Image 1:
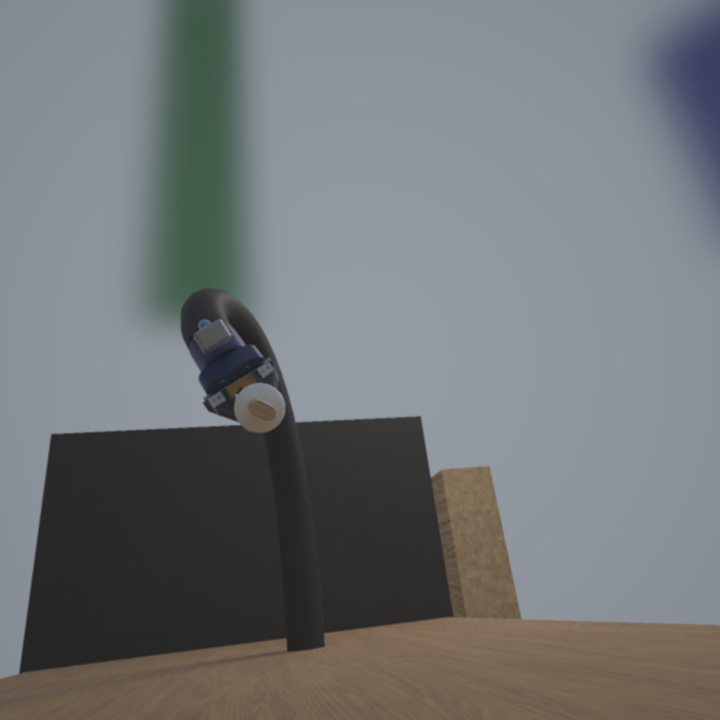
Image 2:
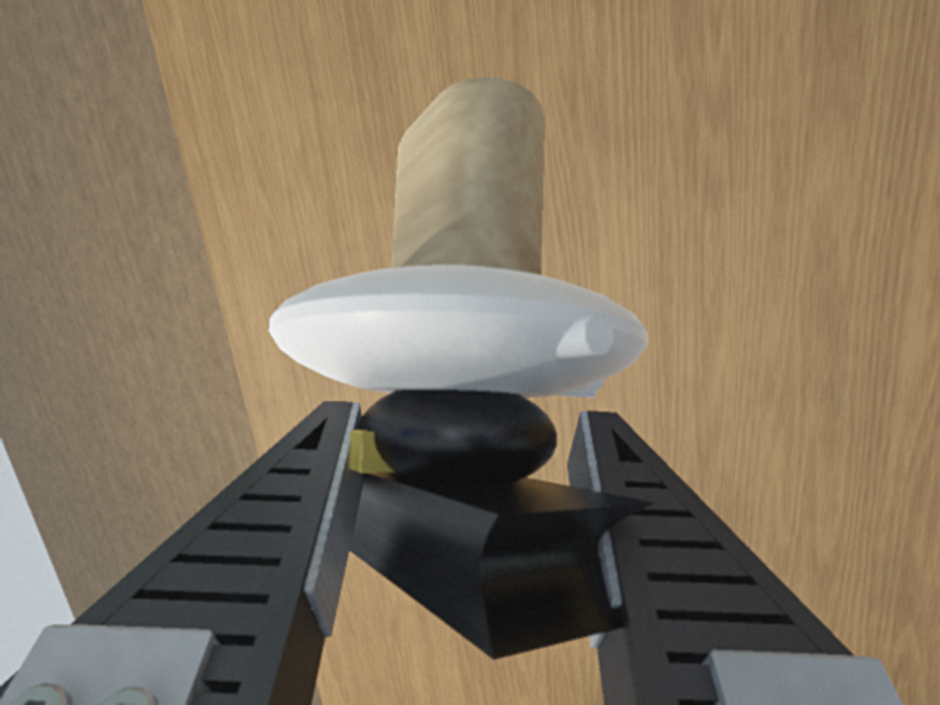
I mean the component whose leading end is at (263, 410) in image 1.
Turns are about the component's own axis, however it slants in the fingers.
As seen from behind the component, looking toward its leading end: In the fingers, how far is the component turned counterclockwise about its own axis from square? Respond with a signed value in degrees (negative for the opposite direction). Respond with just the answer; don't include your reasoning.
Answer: -31
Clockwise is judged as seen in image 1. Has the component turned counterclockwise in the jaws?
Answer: yes
